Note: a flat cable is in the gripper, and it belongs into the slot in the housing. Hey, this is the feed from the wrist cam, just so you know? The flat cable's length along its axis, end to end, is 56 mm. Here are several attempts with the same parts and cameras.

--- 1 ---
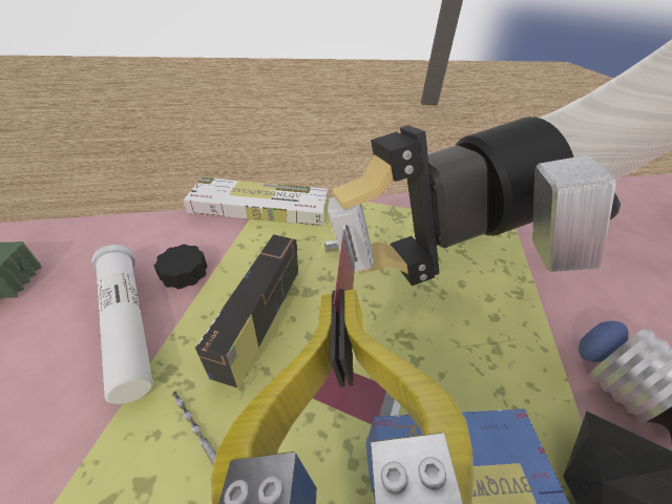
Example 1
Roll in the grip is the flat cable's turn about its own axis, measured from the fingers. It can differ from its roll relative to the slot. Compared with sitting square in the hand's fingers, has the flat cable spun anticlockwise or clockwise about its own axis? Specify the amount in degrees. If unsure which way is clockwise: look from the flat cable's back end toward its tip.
0 deg
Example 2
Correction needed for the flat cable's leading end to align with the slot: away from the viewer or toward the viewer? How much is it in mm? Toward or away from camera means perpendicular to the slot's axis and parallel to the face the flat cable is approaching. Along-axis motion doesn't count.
away, 7.0 mm
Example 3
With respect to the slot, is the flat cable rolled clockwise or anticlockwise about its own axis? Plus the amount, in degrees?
0 deg
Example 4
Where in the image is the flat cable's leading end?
[349, 244]
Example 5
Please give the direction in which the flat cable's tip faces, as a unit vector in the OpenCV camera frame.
[0.07, -0.57, 0.82]

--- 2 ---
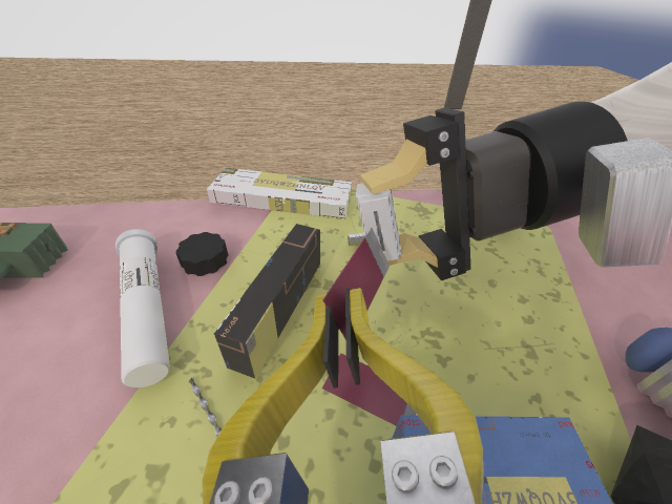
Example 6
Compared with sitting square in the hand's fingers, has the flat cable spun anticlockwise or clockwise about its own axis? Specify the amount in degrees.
anticlockwise, 13 deg
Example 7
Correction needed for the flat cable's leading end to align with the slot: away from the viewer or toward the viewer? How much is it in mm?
toward, 3.6 mm
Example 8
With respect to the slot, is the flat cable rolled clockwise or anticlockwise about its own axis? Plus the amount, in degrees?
anticlockwise, 13 deg
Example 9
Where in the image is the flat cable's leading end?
[380, 247]
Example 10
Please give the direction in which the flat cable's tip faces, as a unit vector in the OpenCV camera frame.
[0.40, -0.53, 0.75]

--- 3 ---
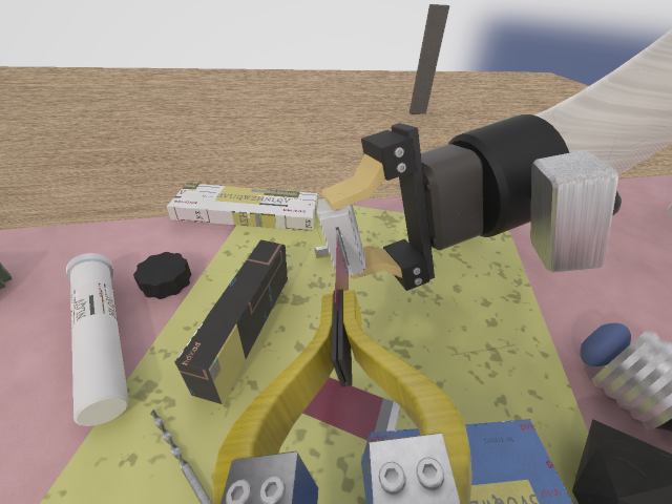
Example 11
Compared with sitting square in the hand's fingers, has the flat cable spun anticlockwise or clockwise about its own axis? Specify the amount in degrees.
0 deg
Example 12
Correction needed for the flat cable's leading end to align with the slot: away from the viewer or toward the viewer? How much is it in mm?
0.0 mm
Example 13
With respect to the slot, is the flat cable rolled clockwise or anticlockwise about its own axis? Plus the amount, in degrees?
0 deg
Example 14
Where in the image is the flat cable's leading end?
[342, 249]
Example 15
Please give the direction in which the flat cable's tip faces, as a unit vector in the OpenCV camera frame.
[0.00, -0.51, 0.86]

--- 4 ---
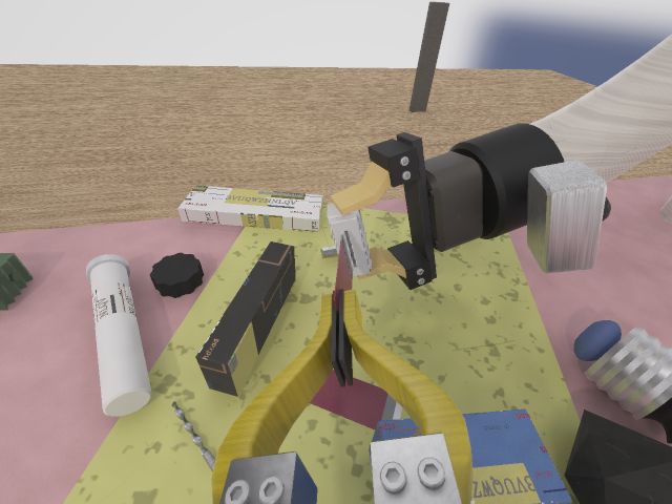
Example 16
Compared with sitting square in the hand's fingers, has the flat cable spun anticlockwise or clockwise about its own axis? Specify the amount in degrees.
0 deg
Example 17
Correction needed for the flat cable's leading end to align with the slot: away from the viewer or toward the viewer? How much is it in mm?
away, 6.7 mm
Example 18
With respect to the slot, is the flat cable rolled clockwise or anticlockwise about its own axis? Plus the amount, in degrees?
0 deg
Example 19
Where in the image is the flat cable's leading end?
[347, 250]
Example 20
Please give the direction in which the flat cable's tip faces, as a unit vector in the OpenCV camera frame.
[0.05, -0.50, 0.87]

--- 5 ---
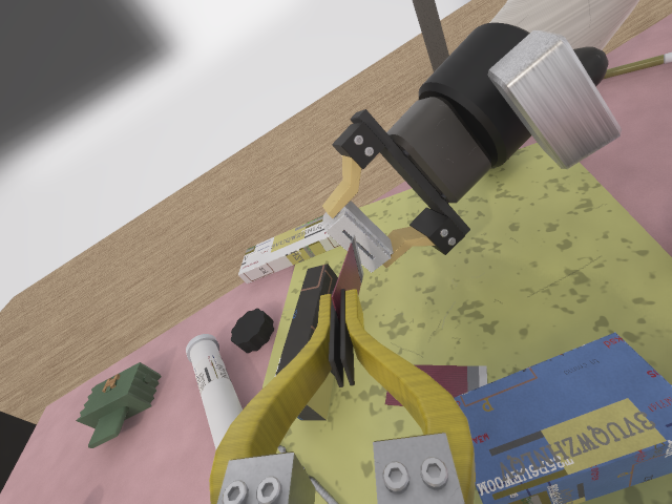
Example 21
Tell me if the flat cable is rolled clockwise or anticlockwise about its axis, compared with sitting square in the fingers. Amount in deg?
0 deg
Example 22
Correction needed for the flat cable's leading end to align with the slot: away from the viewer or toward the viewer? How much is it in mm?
away, 0.3 mm
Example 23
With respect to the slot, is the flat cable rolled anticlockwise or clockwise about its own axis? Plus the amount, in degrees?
clockwise, 31 deg
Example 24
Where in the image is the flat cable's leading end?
[358, 254]
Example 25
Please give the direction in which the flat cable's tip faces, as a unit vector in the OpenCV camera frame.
[0.18, -0.44, 0.88]

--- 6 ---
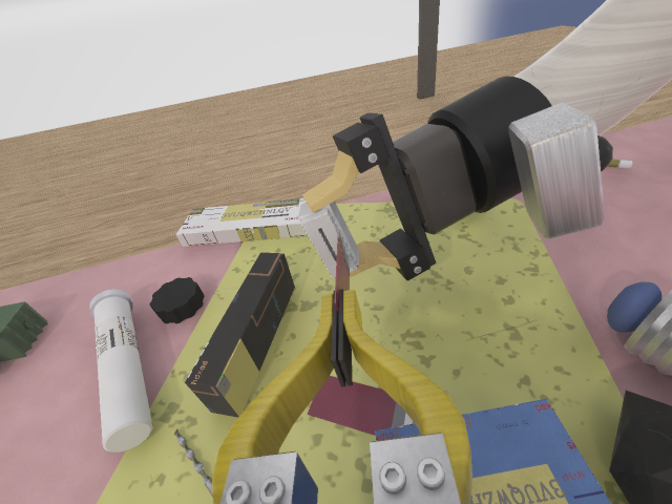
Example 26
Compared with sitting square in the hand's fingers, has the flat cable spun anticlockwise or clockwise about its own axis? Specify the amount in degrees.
0 deg
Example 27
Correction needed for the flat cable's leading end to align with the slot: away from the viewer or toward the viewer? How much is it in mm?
away, 1.0 mm
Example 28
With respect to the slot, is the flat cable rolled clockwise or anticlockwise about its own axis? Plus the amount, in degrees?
clockwise, 11 deg
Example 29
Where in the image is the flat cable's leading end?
[343, 247]
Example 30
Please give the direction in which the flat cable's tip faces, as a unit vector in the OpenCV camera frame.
[0.01, -0.54, 0.84]

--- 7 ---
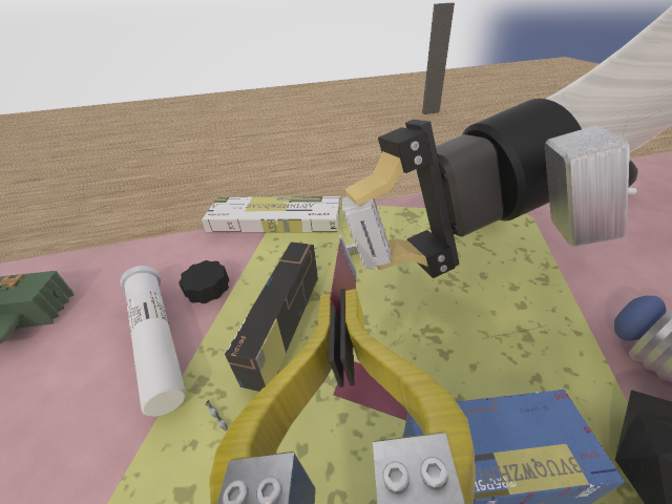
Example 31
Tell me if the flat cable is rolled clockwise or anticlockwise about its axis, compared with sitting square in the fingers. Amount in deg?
anticlockwise, 7 deg
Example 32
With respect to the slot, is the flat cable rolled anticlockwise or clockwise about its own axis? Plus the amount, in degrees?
anticlockwise, 1 deg
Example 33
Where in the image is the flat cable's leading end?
[348, 253]
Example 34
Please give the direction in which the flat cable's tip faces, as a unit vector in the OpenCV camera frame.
[0.07, -0.46, 0.89]

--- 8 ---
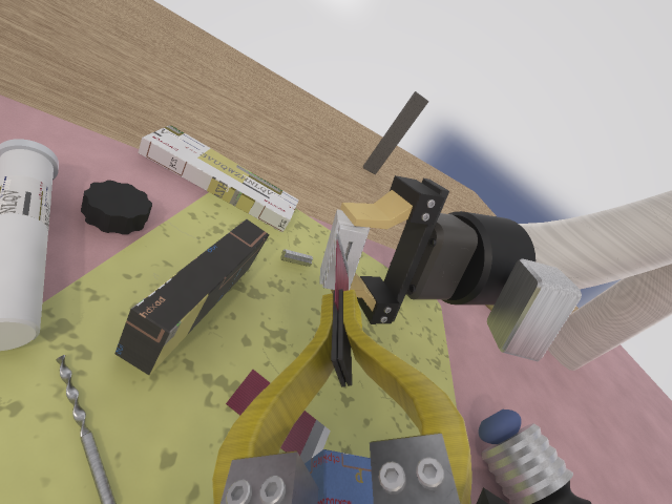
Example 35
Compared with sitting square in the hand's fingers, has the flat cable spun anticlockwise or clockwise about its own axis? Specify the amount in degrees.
0 deg
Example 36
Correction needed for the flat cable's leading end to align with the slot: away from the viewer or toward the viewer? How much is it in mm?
away, 8.6 mm
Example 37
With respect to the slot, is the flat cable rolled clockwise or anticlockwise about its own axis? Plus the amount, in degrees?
anticlockwise, 29 deg
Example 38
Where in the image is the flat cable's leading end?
[342, 249]
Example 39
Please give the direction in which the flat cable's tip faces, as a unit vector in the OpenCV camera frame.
[0.00, -0.51, 0.86]
